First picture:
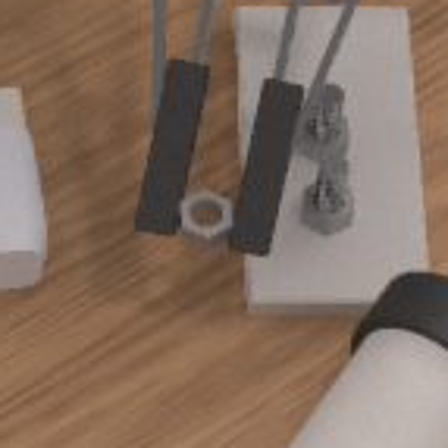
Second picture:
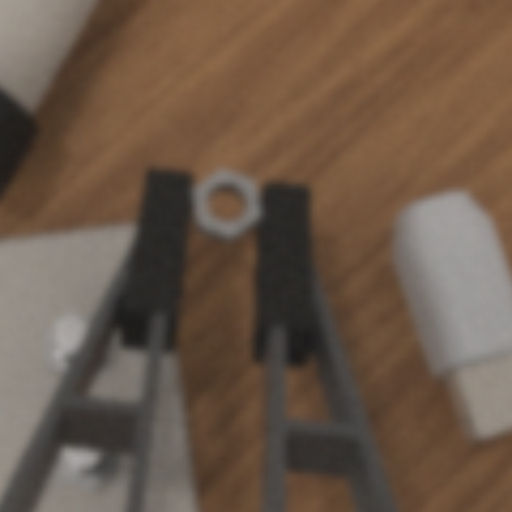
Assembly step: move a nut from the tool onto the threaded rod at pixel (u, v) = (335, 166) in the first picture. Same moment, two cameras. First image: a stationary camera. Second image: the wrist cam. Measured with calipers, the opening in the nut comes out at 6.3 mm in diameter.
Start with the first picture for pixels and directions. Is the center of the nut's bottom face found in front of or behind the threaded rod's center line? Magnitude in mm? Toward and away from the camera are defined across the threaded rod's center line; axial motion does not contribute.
In front, 19.4 mm
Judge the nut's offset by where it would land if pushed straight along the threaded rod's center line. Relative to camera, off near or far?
Near
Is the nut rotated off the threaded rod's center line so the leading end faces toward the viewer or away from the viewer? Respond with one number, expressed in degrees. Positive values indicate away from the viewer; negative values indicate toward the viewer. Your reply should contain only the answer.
0
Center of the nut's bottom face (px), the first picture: (204, 228)
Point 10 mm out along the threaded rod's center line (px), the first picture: (340, 135)
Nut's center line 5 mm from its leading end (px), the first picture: (206, 213)
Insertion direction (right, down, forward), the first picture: [-0.04, 0.48, 0.88]
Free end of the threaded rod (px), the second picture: (70, 333)
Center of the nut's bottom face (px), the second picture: (224, 211)
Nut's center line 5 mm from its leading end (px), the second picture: (226, 202)
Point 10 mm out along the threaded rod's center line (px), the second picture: (65, 321)
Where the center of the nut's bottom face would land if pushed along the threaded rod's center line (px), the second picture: (224, 213)
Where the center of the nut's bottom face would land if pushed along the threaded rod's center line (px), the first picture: (204, 232)
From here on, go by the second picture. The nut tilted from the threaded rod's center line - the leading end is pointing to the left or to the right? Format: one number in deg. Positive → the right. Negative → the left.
0
